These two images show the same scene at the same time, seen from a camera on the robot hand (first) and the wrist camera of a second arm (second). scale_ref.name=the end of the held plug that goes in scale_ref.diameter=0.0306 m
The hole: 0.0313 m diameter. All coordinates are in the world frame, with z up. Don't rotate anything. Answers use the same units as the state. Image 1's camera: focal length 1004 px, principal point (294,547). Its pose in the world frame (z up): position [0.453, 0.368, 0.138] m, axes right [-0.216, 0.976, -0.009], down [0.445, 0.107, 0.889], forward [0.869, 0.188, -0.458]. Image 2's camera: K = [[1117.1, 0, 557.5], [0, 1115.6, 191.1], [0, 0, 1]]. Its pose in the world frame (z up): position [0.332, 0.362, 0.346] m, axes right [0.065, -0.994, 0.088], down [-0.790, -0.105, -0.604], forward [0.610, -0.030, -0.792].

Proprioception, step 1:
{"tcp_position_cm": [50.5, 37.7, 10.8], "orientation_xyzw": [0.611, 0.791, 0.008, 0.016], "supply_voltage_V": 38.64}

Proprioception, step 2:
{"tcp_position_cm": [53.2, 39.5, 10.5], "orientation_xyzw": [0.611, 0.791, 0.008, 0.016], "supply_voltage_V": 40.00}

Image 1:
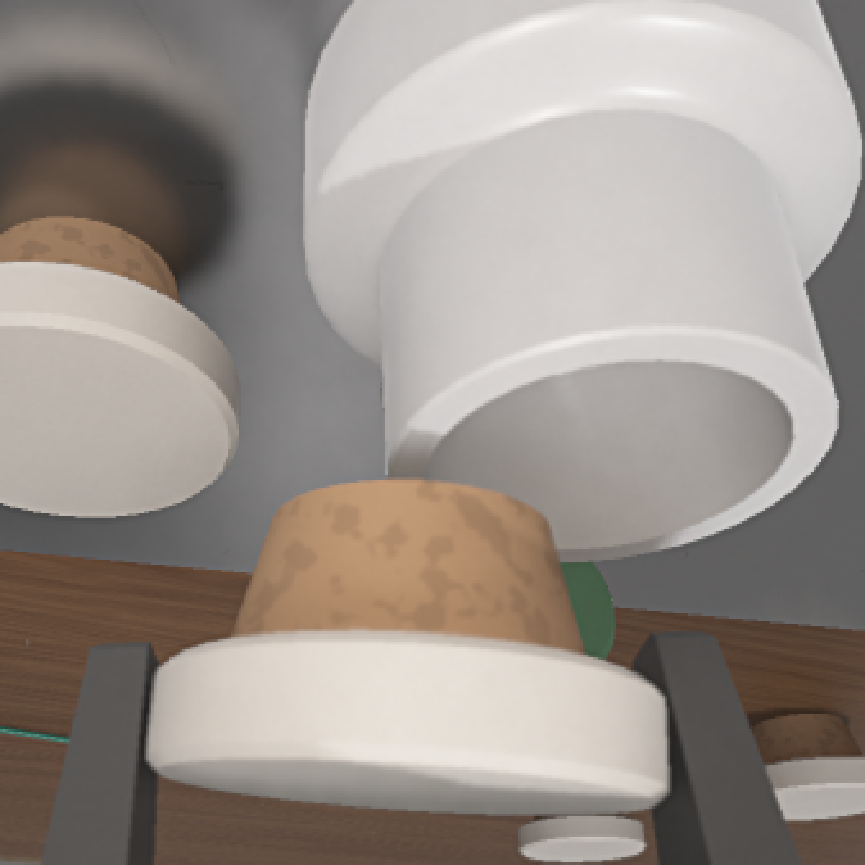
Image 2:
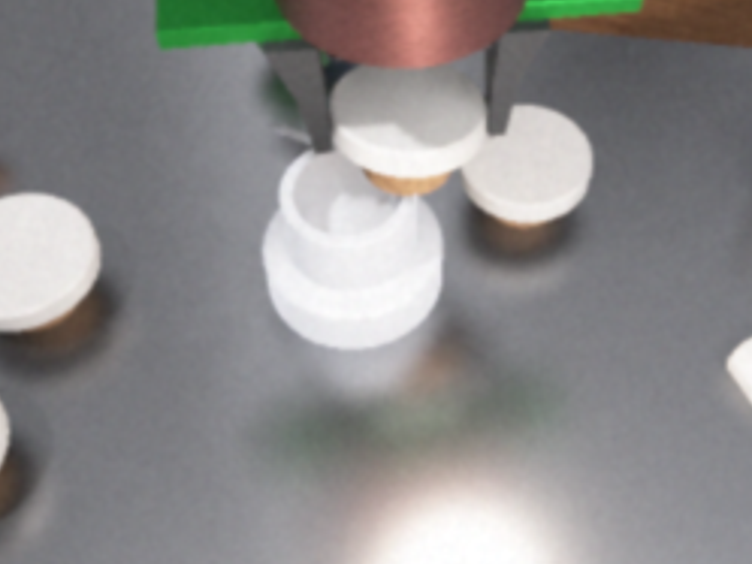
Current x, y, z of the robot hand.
[53.2, 39.5, 10.5]
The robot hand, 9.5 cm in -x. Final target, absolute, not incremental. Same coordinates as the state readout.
[43.7, 39.5, 10.5]
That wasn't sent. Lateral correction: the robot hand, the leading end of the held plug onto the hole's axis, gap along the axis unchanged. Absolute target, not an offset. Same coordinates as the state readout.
[52.4, 41.0, 10.5]
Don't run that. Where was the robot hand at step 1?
[50.5, 37.7, 10.8]
